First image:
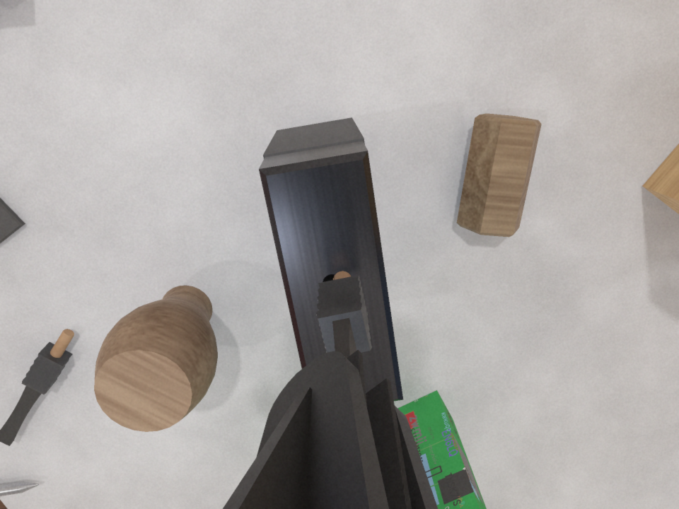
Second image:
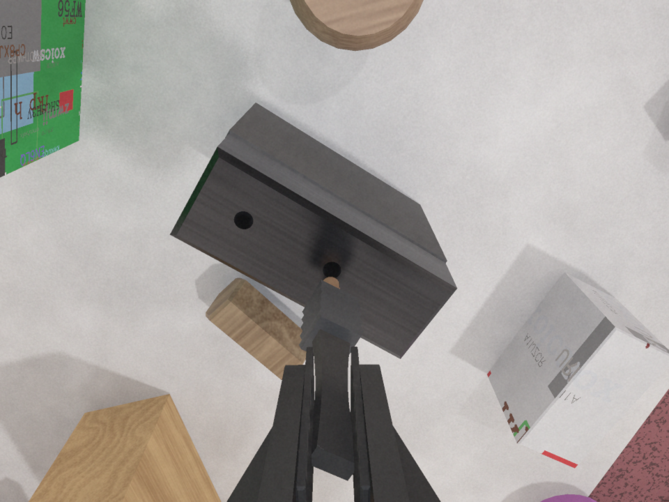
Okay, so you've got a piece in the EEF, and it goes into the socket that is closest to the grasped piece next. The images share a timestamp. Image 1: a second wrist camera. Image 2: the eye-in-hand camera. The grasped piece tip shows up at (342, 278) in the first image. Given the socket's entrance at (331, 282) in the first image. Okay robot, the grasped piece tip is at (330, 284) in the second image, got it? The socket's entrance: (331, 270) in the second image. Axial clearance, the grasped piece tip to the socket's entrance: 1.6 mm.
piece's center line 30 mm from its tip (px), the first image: (344, 342)
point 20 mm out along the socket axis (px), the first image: (334, 320)
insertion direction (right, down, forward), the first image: [-0.04, -0.34, 0.94]
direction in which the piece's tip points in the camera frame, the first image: [-0.01, -0.36, 0.93]
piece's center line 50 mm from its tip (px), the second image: (332, 418)
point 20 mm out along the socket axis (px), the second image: (331, 310)
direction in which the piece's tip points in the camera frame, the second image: [-0.01, -0.37, 0.93]
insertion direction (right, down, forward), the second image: [0.00, -0.40, 0.92]
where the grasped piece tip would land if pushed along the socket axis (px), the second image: (330, 281)
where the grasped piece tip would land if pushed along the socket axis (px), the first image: (342, 276)

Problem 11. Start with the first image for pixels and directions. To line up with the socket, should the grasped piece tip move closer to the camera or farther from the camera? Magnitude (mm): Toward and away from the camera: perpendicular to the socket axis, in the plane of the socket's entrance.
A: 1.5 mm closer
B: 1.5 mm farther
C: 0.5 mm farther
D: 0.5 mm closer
B

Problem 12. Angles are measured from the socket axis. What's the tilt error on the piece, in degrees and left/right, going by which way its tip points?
2° right

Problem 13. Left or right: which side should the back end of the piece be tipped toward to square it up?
Right

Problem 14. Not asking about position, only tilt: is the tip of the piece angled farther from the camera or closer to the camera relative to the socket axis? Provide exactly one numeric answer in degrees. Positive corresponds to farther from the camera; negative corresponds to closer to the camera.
-1
